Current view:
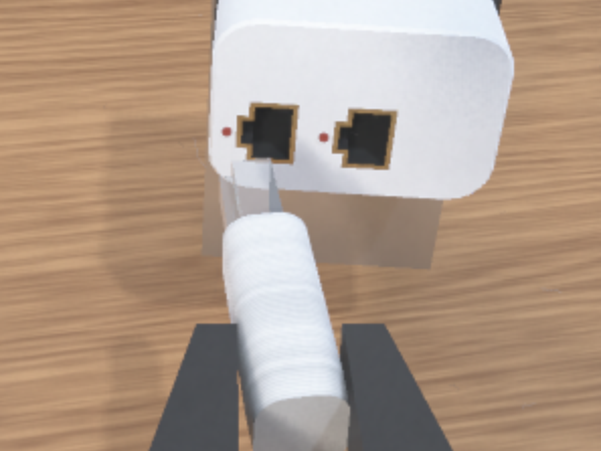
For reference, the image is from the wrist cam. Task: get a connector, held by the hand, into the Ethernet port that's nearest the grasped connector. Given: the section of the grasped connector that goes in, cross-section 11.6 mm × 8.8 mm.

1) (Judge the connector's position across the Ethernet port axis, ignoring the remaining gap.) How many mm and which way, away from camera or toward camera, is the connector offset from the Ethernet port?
3.9 mm toward the camera.
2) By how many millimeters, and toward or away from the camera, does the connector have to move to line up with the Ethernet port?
3.9 mm away from the camera.
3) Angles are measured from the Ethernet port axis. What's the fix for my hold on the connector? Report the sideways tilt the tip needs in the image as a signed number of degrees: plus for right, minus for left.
9.5°
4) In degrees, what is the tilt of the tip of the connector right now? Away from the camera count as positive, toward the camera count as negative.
-2.1°
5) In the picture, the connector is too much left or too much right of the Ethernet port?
Too much left
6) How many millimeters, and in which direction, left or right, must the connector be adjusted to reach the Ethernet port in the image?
3.7 mm, right
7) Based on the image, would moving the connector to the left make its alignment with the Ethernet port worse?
Yes
